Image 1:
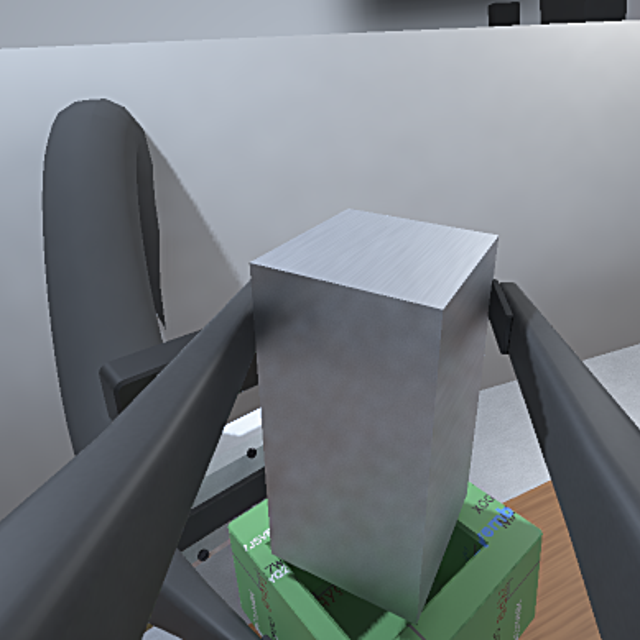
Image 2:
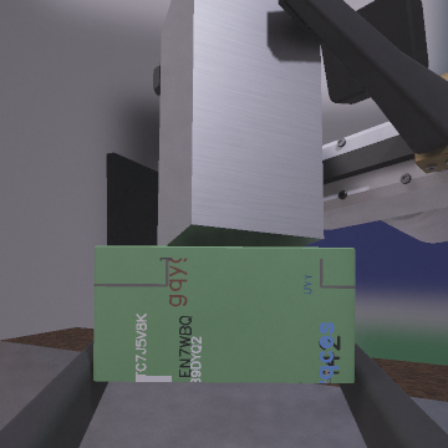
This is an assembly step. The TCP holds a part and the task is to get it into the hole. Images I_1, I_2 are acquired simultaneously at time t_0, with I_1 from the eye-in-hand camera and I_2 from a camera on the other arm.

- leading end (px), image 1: [375, 522]
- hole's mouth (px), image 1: [376, 543]
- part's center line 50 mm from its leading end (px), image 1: [381, 369]
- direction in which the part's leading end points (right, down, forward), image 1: [-0.04, 0.93, 0.38]
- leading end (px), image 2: [233, 246]
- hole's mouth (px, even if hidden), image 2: [238, 261]
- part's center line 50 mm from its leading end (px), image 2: [233, 95]
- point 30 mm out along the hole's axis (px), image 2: [239, 167]
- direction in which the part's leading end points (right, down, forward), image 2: [0.00, 1.00, -0.08]
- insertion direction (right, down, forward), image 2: [-0.01, 1.00, 0.00]
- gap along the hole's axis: 4.3 mm
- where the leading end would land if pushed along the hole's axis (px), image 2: [232, 260]
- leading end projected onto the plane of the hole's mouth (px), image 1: [376, 534]
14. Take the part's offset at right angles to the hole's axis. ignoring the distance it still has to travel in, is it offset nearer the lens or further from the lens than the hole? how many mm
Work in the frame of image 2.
nearer the lens, 2.2 mm
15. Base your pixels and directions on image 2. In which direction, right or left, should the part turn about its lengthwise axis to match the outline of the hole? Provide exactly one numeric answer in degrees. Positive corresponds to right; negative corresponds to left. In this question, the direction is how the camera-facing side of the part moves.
-22
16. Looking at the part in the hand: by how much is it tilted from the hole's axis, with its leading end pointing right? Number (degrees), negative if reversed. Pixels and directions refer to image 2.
0
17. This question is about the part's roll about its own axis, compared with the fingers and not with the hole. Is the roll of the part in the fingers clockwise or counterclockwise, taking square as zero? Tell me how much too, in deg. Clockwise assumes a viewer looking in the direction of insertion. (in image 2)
clockwise, 24 deg
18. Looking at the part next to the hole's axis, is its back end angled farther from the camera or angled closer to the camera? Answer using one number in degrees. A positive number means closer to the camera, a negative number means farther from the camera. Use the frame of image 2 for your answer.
-5
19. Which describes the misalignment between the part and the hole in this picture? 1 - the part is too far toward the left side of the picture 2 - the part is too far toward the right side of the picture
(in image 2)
1
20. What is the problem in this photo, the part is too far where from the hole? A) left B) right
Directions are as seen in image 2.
A
